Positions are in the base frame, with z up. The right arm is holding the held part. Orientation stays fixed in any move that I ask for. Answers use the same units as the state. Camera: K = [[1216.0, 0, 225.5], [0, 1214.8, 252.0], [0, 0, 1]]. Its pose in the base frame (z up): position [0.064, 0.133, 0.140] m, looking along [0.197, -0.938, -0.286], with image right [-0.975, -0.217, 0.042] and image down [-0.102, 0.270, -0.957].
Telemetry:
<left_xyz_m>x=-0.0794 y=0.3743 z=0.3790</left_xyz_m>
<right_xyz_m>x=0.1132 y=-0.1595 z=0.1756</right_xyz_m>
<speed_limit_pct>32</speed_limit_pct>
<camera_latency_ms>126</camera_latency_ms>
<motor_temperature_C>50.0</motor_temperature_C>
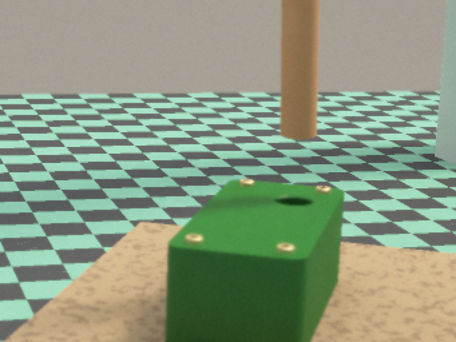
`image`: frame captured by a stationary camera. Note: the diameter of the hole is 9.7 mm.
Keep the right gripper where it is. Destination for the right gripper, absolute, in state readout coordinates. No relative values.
x=0.1132 y=-0.1595 z=0.1756
